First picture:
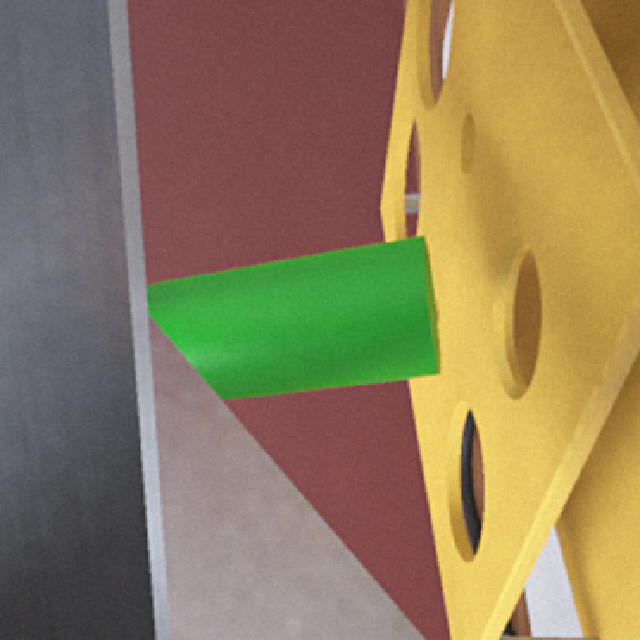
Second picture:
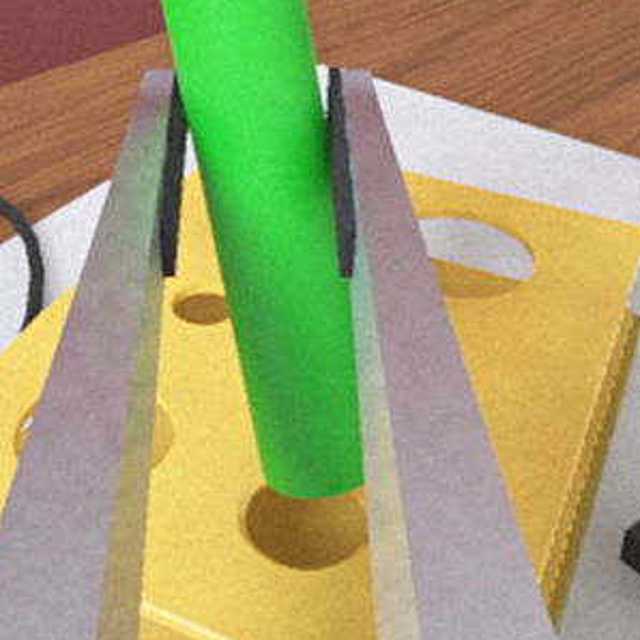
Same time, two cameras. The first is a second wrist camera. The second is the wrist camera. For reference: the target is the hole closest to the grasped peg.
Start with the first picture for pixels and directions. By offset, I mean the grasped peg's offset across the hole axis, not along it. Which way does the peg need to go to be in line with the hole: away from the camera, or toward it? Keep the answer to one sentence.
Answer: It needs to go away from the camera.
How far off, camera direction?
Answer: 0.9 mm too close to the camera.
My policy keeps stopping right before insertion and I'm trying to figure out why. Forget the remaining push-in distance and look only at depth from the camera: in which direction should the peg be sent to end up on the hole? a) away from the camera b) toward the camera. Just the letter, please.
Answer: a
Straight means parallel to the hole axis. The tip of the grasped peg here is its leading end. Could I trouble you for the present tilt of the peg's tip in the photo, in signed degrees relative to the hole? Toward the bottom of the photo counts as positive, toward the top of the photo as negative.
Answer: -6.3°
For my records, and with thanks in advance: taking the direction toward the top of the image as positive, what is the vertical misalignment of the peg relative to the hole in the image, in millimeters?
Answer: +2.3 mm
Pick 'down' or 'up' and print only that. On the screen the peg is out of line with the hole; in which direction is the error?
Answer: up
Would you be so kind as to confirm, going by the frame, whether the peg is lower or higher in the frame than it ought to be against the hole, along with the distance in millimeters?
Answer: Higher, 2.3 mm
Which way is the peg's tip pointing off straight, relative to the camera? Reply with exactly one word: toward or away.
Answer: toward
